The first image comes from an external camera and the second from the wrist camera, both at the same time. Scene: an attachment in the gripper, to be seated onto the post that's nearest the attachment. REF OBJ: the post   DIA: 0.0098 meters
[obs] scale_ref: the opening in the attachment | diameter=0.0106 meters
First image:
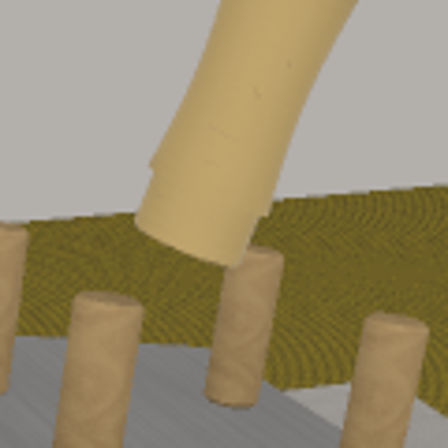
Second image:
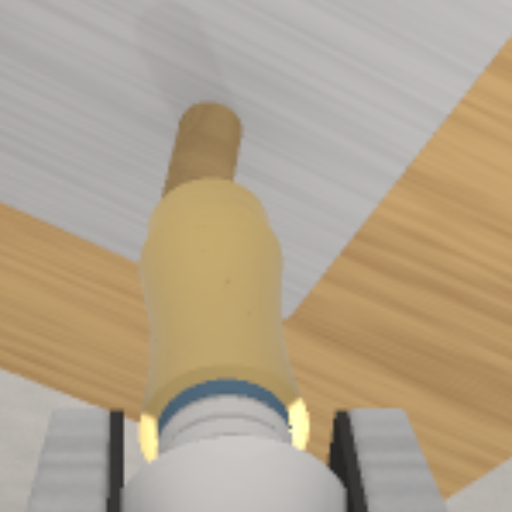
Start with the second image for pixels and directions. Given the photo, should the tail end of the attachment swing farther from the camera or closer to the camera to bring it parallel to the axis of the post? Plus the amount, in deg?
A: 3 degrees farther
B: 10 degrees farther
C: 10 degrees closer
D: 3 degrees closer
B
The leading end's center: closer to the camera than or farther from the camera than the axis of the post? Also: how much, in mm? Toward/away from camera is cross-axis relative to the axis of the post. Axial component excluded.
10 mm closer
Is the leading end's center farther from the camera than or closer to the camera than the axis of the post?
closer
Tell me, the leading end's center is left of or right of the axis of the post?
right
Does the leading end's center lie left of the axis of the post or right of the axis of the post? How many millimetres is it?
3 mm right
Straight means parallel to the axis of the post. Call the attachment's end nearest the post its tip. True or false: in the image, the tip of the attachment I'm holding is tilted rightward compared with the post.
False
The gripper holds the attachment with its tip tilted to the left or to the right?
The tip is tilted to the left.
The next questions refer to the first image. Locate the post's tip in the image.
[110, 298]
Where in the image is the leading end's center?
[186, 245]
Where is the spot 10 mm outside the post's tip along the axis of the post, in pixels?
[121, 225]
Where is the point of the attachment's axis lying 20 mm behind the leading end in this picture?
[242, 106]
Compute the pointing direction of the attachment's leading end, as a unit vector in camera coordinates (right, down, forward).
[-0.38, 0.87, 0.31]
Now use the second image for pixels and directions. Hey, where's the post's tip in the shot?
[186, 245]
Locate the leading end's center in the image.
[208, 232]
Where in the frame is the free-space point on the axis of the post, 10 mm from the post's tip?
[175, 294]
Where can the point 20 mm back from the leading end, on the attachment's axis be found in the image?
[215, 325]
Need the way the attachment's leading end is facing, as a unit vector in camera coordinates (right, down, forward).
[0.00, -0.69, 0.73]
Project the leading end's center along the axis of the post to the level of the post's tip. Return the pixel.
[216, 192]
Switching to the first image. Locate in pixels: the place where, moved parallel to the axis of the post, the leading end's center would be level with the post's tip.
[176, 302]
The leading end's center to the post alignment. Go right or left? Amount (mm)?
9 mm left
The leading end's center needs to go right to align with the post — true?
no
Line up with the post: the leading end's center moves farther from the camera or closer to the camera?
closer
